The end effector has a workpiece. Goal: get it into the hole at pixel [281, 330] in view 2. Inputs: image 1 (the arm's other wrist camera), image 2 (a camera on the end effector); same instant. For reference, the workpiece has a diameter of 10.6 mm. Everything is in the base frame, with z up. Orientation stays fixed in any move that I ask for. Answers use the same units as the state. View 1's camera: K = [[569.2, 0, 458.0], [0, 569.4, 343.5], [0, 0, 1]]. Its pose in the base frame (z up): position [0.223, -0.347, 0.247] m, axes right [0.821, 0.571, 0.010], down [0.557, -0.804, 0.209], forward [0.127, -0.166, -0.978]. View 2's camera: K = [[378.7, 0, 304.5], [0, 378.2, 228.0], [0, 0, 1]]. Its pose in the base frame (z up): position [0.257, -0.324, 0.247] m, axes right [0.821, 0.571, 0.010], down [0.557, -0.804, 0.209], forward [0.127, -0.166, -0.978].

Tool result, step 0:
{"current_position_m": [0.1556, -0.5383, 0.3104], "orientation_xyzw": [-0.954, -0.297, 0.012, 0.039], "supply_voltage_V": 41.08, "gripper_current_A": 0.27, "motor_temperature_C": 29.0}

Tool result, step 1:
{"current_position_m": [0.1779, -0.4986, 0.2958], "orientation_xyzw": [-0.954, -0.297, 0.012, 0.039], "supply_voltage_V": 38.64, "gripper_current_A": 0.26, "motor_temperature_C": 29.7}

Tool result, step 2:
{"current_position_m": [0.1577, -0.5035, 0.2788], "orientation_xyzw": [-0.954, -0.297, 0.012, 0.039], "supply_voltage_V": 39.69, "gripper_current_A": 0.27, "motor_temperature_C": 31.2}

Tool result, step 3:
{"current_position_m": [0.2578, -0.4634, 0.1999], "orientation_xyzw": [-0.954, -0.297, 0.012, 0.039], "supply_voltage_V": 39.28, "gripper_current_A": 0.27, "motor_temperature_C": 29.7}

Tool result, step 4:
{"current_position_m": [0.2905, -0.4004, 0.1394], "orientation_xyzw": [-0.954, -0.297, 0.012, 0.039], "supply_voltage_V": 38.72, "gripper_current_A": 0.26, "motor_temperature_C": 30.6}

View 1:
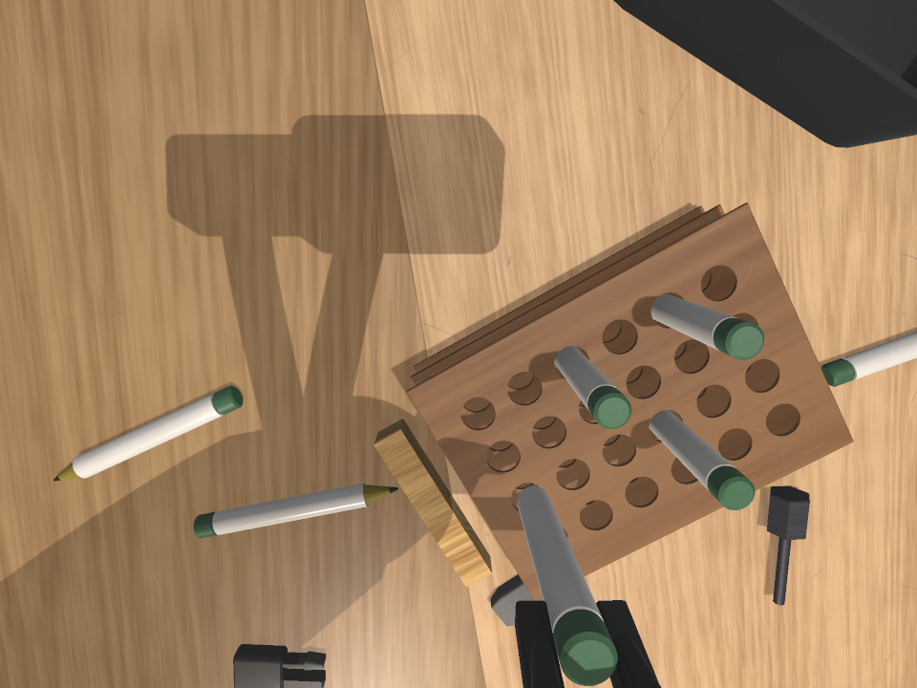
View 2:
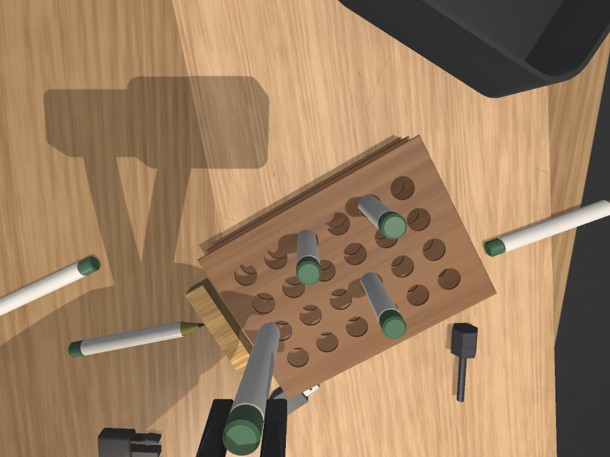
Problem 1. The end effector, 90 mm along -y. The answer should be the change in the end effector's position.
[0.0000, -0.0900, 0.0000]
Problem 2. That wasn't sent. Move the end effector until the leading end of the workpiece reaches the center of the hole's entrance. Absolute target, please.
[0.3029, -0.4122, 0.1156]
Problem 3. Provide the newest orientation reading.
[-0.954, -0.297, 0.012, 0.039]
